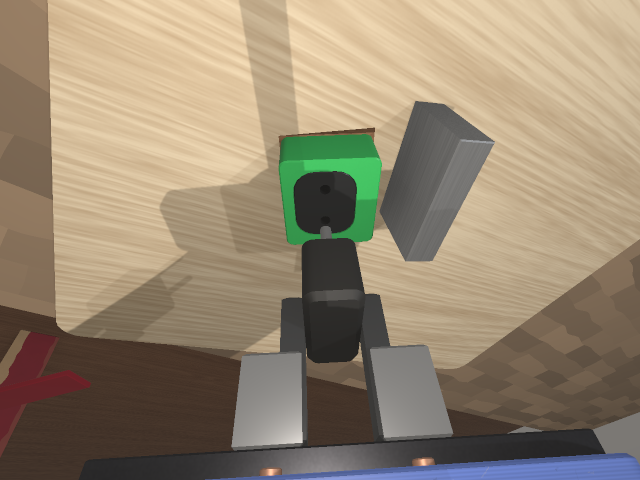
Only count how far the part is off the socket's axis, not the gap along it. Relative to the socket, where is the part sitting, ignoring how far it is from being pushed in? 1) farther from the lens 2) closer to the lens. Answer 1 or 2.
2
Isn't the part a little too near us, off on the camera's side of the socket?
Yes
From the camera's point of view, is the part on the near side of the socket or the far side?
The near side.
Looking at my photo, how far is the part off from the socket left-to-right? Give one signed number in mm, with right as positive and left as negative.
-1.7 mm
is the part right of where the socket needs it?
no
